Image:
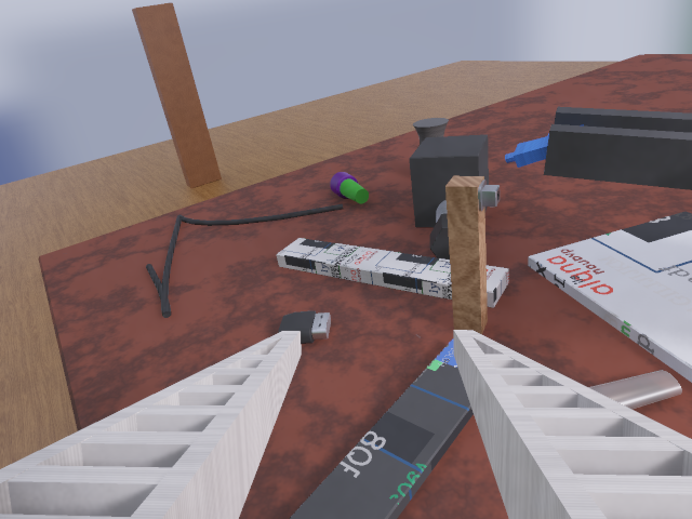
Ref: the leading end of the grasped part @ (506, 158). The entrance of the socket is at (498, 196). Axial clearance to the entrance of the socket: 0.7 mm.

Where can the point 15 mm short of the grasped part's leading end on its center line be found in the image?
(542, 148)
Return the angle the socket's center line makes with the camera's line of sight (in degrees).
79.5°
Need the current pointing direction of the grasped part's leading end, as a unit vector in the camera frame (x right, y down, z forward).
[-0.78, 0.15, 0.61]
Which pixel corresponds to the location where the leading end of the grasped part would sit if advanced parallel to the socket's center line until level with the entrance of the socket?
(504, 158)
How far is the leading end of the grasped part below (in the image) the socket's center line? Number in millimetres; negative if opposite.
-15.4
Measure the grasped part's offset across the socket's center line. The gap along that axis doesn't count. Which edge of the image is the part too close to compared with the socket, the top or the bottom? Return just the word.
top
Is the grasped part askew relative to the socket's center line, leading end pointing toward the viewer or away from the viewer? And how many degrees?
Can't tell exactly from this view: somewhere between 6.0° away and 35.0° away. I'd look again from closer, or from another side.
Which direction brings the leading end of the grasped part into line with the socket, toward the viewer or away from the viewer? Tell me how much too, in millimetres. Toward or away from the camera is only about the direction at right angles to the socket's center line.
Can't tell exactly from this view: somewhere between 11.0 mm toward and 1.0 mm toward. A closer look or another angle would help.
